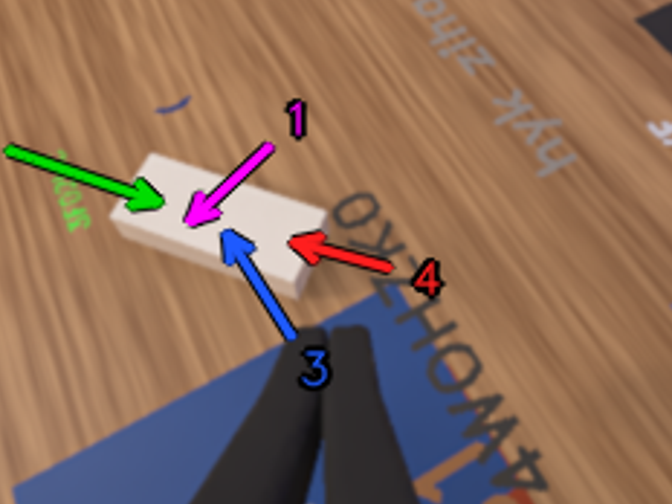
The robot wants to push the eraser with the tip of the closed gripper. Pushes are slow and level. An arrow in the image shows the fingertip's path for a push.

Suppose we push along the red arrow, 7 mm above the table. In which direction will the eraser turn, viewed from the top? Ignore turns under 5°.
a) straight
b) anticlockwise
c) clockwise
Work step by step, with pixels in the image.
The push goes from (388, 267) to (295, 242).
In the image, it goes mostly left.
The center of mass is at (222, 224).
The push's line passes through the center of mass.
Pushing left, through the center of mass, slides it with almost no turn.
Answer: a
